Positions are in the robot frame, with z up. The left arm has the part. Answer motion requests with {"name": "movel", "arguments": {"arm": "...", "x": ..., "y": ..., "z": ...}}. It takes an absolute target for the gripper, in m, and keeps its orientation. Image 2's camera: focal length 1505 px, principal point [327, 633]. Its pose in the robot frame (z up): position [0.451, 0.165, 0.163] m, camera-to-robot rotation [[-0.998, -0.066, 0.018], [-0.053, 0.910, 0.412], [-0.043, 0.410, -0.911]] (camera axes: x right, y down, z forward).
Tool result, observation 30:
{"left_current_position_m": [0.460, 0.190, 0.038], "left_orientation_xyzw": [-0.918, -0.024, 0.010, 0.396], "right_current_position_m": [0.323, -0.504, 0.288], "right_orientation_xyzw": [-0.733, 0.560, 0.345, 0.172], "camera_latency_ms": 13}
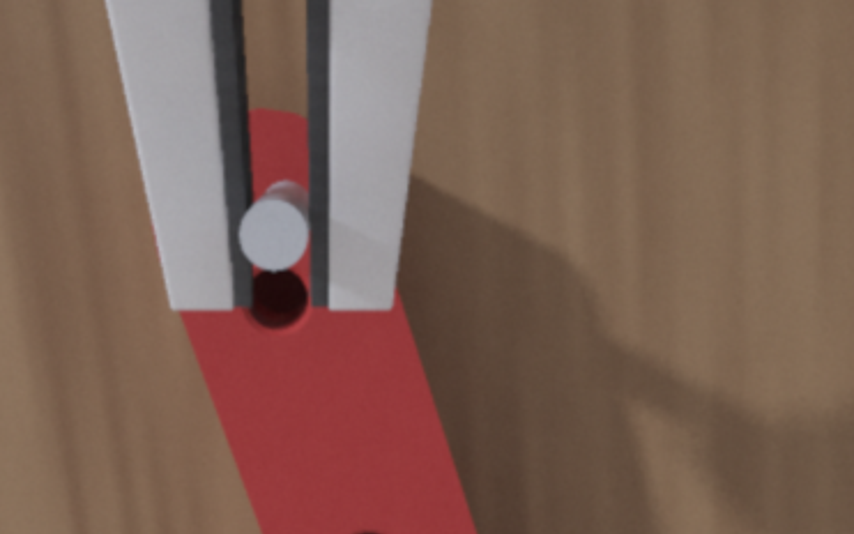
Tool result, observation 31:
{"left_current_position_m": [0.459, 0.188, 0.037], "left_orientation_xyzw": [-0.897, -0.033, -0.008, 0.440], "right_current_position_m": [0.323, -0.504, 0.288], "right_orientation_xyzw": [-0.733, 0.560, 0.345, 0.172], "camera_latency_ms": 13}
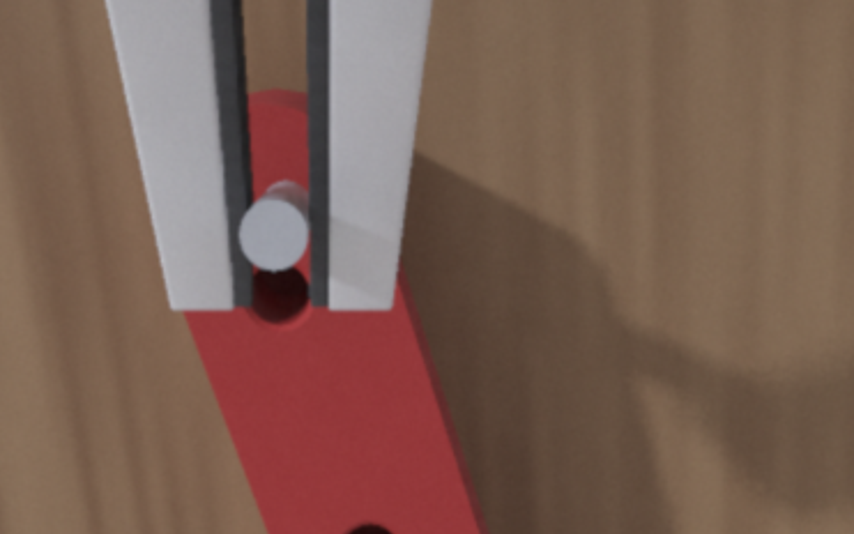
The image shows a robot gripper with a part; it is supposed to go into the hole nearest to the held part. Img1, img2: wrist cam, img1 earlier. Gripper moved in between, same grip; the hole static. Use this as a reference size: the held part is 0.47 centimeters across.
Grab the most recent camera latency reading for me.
13 ms
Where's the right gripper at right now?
[0.323, -0.504, 0.288]
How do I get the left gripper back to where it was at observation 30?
{"name": "movel", "arguments": {"arm": "left", "x": 0.460, "y": 0.190, "z": 0.038}}
